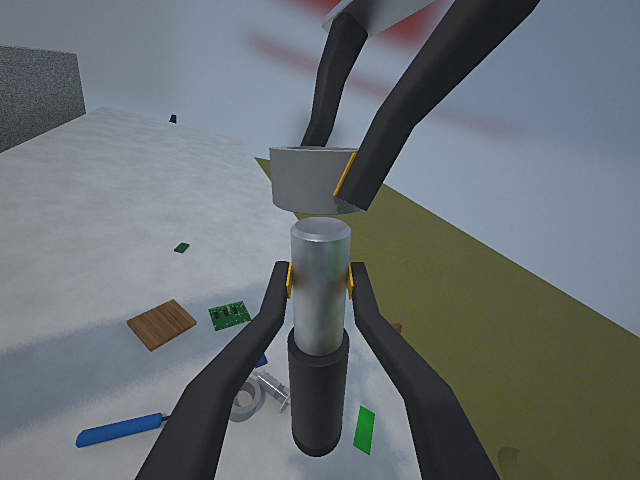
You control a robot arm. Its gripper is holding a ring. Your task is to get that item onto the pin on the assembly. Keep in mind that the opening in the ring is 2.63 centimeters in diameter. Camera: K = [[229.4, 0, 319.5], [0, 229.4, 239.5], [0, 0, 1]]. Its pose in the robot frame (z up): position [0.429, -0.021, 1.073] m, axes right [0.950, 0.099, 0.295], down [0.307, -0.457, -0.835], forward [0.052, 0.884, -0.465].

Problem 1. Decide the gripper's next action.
It's lined up and straight, so push it straight on.
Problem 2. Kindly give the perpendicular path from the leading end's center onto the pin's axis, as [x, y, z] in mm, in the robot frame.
[0.0, 0.1, 0.0]
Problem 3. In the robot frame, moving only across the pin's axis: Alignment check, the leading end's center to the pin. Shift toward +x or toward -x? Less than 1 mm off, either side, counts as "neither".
neither
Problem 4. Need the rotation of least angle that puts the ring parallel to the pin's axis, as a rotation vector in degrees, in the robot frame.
[0, 0, 0]
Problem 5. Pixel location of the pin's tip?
(320, 224)
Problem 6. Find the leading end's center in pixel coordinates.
(321, 200)
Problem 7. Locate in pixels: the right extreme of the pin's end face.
(346, 225)
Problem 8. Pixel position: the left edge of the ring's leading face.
(273, 199)
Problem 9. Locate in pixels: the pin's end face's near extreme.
(320, 234)
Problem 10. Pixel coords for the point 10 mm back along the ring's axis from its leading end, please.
(321, 175)
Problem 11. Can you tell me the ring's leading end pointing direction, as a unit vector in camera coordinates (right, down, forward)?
[-0.02, 0.91, 0.40]
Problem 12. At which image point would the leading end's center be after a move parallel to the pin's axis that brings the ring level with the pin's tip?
(320, 224)
